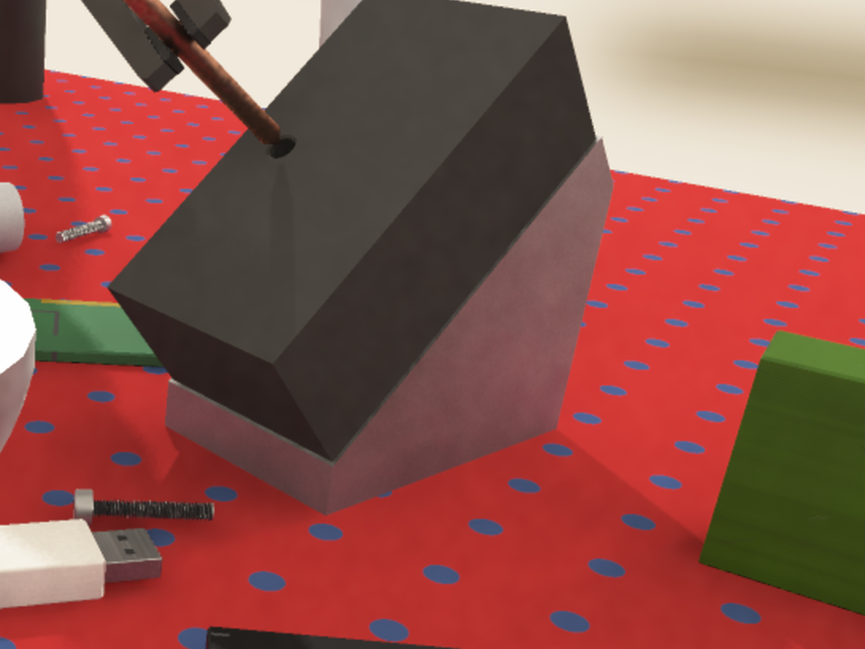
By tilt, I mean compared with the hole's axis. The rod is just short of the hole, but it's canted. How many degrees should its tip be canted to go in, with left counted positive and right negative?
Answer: +13°

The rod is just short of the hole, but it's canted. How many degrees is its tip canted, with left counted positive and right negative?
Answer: -13°

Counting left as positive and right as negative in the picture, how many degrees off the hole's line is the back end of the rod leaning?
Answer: 13°
